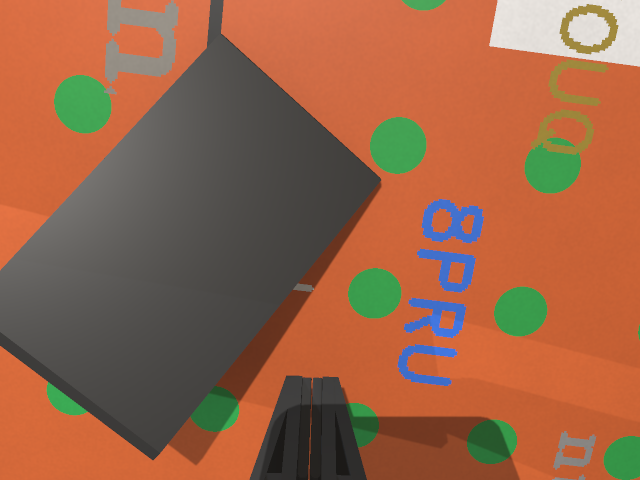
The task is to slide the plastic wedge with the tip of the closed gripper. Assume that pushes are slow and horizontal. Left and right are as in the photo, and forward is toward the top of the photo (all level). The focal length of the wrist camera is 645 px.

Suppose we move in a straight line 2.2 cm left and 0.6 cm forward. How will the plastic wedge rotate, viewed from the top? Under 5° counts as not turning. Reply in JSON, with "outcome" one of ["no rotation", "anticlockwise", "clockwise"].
{"outcome": "clockwise"}

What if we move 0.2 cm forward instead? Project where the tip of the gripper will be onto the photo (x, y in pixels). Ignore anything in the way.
(311, 390)
